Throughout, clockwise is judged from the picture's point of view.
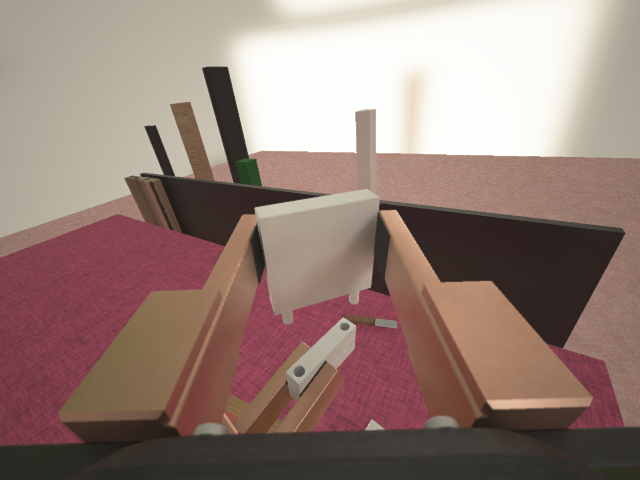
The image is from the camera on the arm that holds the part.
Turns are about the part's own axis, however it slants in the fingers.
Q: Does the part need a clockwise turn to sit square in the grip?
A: yes

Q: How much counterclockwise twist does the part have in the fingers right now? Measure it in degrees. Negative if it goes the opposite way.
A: 20
